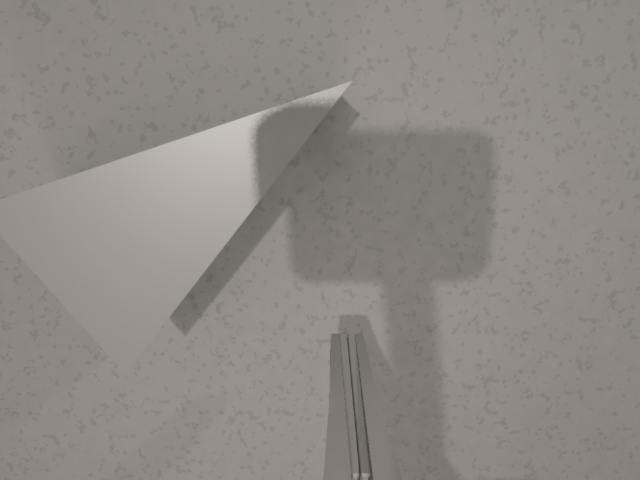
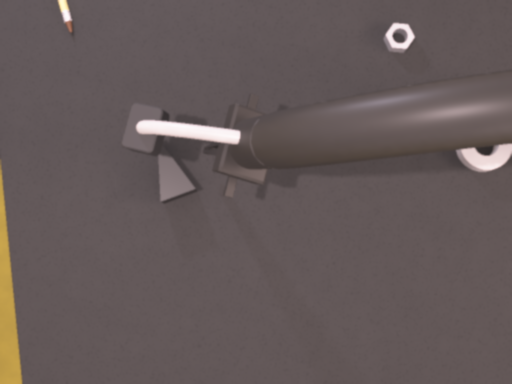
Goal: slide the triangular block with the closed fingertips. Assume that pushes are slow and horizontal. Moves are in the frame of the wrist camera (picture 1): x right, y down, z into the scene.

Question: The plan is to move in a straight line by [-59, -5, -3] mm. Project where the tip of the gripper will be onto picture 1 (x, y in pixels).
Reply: [102, 318]

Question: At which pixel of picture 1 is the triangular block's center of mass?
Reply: [170, 213]

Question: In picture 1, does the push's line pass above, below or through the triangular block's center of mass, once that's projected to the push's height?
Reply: Below it

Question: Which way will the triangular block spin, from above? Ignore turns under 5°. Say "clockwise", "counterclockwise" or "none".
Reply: clockwise
